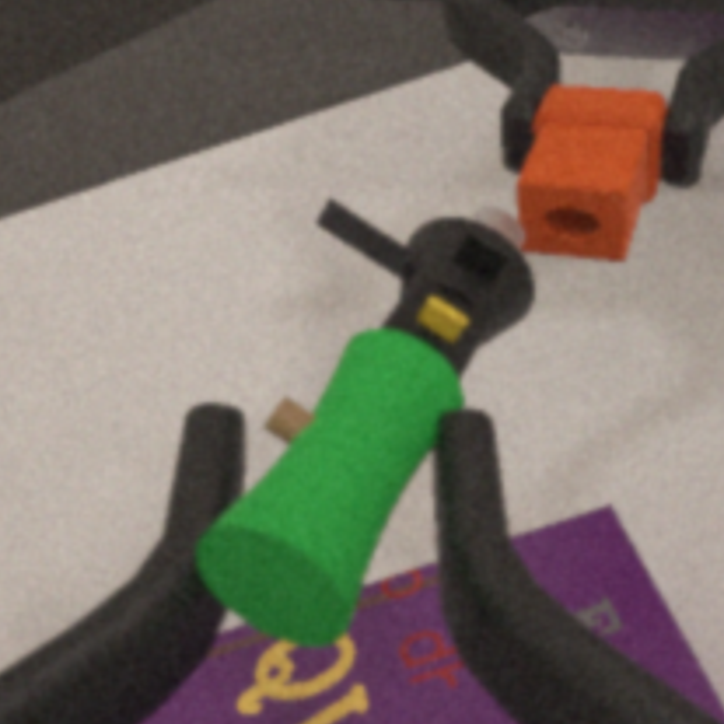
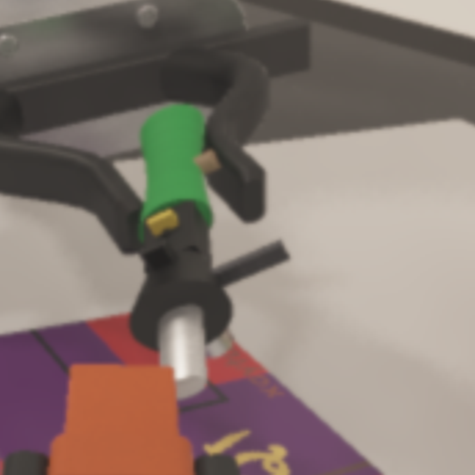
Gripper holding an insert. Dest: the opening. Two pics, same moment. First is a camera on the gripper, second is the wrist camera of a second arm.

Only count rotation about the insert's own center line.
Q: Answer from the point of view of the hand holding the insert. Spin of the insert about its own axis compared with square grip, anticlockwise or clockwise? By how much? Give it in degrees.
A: clockwise, 25°
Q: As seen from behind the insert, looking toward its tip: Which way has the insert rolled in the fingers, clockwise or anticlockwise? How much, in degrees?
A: clockwise, 25°
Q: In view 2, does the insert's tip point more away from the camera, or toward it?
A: toward
